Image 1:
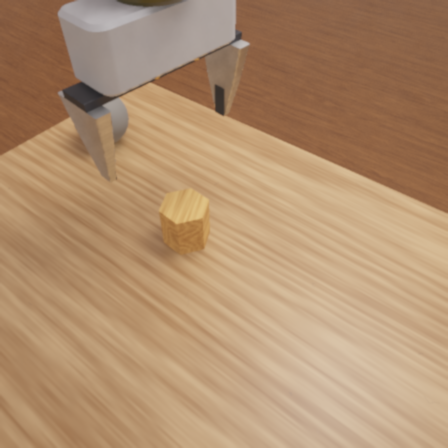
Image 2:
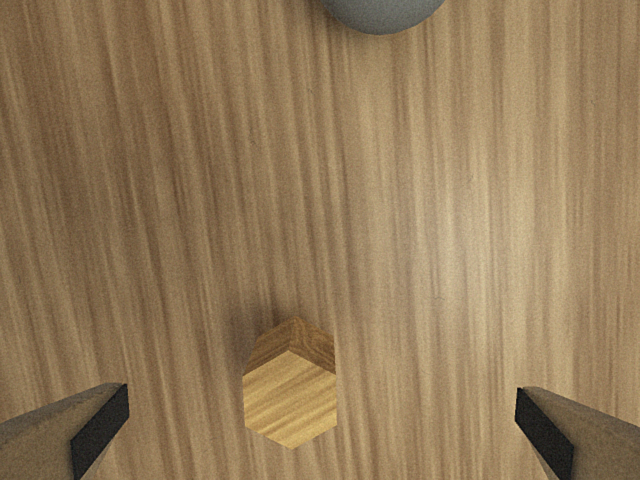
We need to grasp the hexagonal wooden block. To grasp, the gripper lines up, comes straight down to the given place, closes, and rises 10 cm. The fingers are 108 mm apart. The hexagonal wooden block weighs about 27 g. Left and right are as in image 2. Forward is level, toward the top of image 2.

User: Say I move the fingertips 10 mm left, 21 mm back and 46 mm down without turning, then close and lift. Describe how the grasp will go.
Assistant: It's held firmly, and lifts cleanly.
